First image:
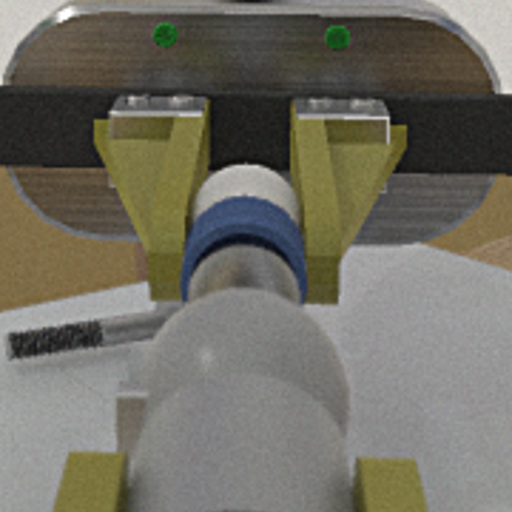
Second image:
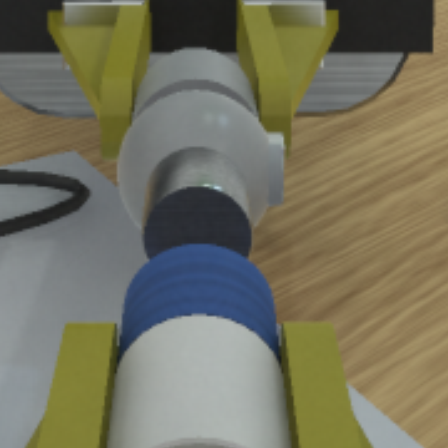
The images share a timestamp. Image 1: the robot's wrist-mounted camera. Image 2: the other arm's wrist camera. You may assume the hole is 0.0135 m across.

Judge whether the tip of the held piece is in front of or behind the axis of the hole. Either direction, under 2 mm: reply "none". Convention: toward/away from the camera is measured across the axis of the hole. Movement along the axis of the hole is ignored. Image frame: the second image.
In front

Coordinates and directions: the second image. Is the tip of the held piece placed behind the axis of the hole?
No

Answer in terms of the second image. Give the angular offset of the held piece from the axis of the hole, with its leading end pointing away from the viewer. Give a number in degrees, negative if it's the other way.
-6
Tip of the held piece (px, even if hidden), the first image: (243, 295)
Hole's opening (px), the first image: (243, 284)
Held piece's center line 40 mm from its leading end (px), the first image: (241, 490)
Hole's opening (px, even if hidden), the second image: (199, 312)
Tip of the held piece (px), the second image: (197, 238)
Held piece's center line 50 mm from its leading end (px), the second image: (195, 118)
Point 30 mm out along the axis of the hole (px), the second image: (199, 189)
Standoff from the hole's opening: 11.6 mm
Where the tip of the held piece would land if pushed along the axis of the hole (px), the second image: (197, 290)
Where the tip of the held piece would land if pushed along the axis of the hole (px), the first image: (245, 265)

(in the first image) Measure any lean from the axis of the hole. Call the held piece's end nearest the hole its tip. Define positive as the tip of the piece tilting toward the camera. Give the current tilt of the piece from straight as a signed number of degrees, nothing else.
6

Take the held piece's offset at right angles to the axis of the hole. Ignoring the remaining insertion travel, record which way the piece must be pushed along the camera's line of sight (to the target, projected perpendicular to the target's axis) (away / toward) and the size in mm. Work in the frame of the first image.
Away, 2.6 mm

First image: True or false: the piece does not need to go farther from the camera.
False
